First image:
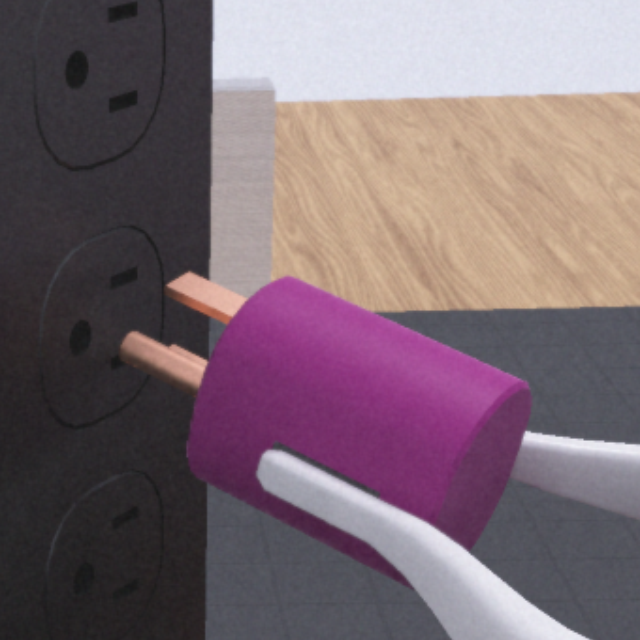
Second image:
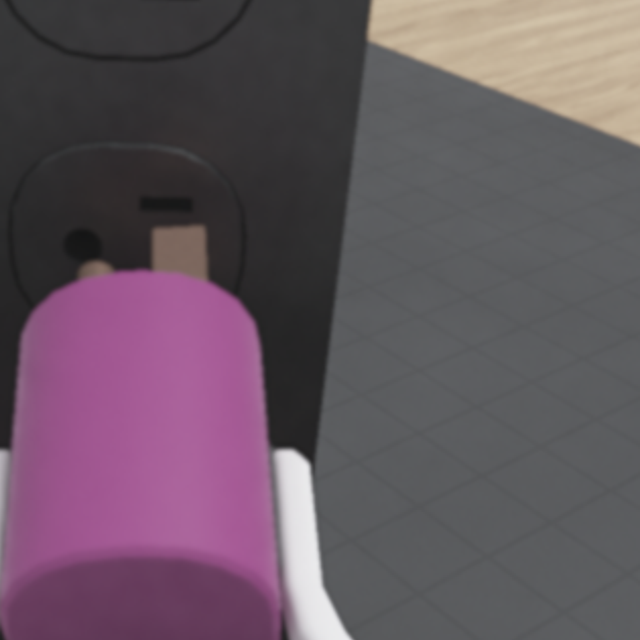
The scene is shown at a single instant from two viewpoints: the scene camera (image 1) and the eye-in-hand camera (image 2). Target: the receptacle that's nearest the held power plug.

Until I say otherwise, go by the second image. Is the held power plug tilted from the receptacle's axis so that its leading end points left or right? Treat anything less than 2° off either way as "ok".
left

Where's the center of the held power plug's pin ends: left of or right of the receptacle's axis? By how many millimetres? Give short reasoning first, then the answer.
Leading end at [141, 270], receptacle at [126, 248]
Gap along the axis ≈ 6.3 mm
Pushed straight in, it lands at [144, 248]
Its miss has a component of 17.6 px right
Scale that way ≈ 7.51 px/mm
Offset = 17.6 / 7.51 = 2.3 mm
=> right, 2.3 mm

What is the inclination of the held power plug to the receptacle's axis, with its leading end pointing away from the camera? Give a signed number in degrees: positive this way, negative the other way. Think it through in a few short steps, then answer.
If it were straight, the held power plug would be seen about 28° from end-on
It's seen about 43° from end-on
Its rear end leans 43 - 28 = 15° away from the camera, so its leading end points toward the camera
=> -15

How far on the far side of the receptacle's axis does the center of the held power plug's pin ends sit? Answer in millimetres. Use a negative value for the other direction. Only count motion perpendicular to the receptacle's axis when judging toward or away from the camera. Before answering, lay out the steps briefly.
The second image: leading end at [141, 270], receptacle at [126, 248]
The first image: leading end at [148, 330], receptacle at [104, 327]
Let g be the gap along the axis, d the offset away from the second image's camera, and s the offset to the right in the second image
s ≈ 2.3 mm
In the second image it looks 2.5 mm out along the axis: 0.45 g + 0.89 d - 0.01 s = 2.5
In the first image it looks 6.4 mm out along the axis: 0.83 g + 0.16 d + 0.54 s = 6.4
Solving: g = 6.3 mm, d = -0.3 mm
=> -0.3

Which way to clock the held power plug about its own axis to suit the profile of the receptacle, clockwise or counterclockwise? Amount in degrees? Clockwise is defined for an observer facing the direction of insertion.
clockwise, 4°

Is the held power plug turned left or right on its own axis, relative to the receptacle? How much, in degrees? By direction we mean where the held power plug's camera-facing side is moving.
left, 4°
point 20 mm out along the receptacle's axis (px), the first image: [217, 352]
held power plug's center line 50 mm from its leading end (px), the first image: [450, 477]
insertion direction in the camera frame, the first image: [-0.76, -0.22, 0.61]
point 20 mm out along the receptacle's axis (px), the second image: [116, 324]
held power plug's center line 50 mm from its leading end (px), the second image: [141, 604]
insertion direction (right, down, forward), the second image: [0.05, -0.63, 0.78]
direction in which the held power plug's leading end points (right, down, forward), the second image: [0.00, -0.81, 0.59]
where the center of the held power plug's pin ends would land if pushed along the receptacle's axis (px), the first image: [113, 323]

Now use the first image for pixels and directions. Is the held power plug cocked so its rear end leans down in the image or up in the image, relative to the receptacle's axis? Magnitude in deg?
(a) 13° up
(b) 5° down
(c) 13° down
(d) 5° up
c

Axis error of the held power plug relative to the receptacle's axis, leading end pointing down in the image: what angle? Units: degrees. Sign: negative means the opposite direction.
-13
